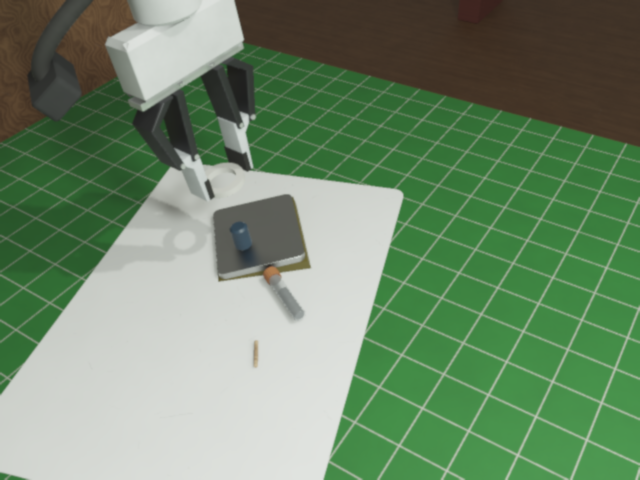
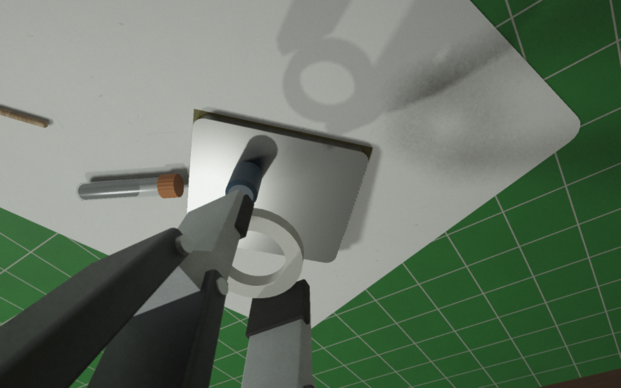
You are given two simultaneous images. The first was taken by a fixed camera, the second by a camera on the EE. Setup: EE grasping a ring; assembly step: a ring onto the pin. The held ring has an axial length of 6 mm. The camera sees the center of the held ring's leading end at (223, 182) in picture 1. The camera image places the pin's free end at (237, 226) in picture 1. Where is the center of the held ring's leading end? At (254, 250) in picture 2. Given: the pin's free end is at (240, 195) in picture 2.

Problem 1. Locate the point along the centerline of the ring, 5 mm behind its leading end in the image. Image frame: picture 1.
(221, 178)
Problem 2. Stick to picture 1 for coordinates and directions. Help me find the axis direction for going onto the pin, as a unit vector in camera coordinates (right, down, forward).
[0.15, 0.73, 0.66]
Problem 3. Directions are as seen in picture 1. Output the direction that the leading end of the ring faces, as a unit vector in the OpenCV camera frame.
[0.17, 0.67, 0.73]
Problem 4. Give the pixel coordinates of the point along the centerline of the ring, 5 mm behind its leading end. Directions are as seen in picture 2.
(252, 257)
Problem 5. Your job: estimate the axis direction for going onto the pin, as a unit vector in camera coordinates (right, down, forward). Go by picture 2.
[0.00, -0.50, 0.86]
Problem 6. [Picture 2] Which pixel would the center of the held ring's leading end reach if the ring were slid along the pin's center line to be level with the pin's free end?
(266, 197)
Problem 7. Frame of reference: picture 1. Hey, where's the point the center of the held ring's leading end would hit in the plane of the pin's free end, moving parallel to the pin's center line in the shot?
(234, 218)
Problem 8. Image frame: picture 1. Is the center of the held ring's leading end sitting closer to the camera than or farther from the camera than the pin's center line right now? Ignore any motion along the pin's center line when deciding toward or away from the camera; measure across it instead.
Farther
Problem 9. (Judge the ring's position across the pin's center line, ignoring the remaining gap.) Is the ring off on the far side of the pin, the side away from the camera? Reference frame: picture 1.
Yes
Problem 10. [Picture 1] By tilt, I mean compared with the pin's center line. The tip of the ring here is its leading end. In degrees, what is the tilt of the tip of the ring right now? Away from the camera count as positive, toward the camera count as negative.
+5°
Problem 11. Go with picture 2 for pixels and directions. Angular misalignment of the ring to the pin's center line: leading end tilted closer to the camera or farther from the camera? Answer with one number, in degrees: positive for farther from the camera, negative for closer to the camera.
+1
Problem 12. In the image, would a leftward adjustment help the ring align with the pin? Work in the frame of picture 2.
Yes
